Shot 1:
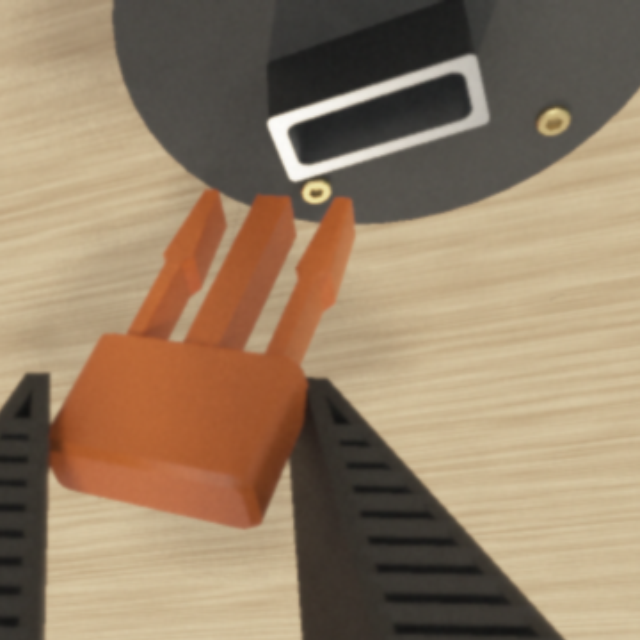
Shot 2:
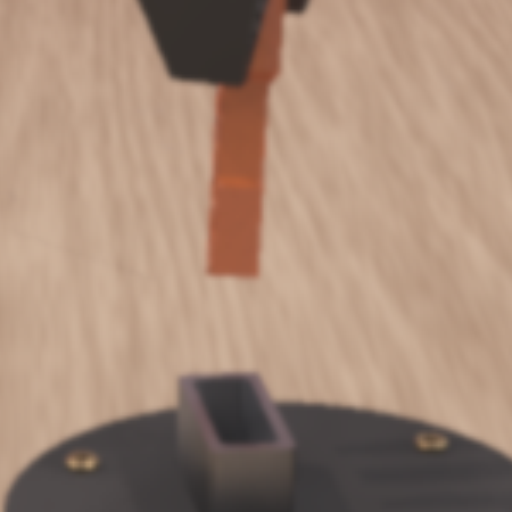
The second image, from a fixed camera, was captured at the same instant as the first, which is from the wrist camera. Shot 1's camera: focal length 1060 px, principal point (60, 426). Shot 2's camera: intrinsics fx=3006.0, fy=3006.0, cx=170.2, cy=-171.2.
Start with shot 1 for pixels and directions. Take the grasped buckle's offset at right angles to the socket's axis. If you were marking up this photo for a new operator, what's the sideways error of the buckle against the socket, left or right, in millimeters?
Left, 14.1 mm
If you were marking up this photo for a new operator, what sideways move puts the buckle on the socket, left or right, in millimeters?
Right, 14.1 mm
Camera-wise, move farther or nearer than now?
Nearer
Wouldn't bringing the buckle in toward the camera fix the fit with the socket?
Yes
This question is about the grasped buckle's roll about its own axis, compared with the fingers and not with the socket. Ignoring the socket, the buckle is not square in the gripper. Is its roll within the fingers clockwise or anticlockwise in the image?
Anticlockwise
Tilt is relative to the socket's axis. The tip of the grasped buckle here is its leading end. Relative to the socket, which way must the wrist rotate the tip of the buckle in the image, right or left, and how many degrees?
Left, 20.1 degrees
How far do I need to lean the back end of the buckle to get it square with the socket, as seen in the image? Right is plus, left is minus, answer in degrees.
20.1°
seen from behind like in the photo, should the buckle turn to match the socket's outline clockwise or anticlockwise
anticlockwise
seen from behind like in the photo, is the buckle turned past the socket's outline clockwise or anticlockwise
clockwise
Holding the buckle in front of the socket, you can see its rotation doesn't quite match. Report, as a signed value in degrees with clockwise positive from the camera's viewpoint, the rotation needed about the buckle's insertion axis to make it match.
-8.7 degrees
